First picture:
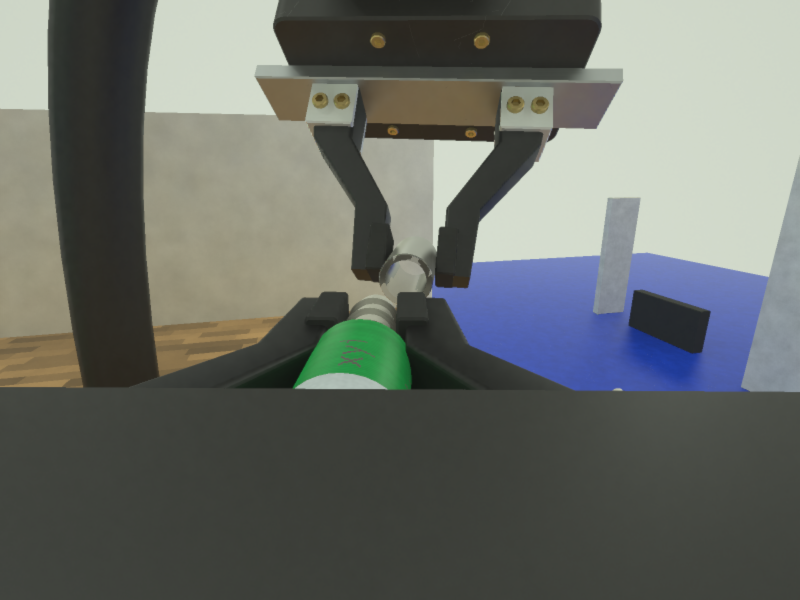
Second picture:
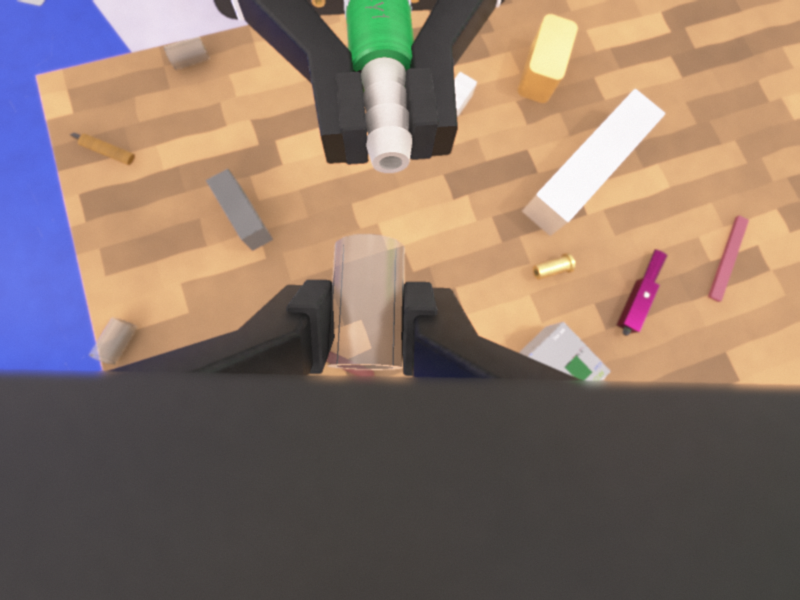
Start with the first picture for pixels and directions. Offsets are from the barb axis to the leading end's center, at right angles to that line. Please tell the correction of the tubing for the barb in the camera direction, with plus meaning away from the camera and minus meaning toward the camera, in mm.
+2.7 mm

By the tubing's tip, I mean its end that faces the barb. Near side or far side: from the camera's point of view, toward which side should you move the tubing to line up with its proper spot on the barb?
Far side

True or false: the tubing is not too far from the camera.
True

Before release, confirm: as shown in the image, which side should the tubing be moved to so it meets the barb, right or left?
Left

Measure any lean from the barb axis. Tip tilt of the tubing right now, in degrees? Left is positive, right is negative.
+6°
